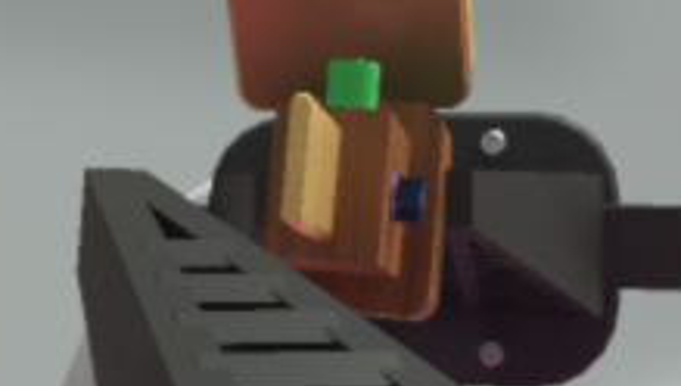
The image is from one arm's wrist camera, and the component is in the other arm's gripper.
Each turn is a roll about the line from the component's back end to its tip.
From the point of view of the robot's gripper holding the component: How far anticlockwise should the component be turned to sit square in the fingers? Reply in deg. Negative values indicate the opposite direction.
-5
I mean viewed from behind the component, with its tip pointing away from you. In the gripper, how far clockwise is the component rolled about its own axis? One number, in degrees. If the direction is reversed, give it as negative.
-5
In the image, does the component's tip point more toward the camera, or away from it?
Toward
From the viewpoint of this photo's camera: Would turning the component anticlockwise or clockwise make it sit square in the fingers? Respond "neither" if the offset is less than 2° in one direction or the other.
Anticlockwise
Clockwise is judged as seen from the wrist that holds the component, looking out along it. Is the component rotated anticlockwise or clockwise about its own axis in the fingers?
Anticlockwise
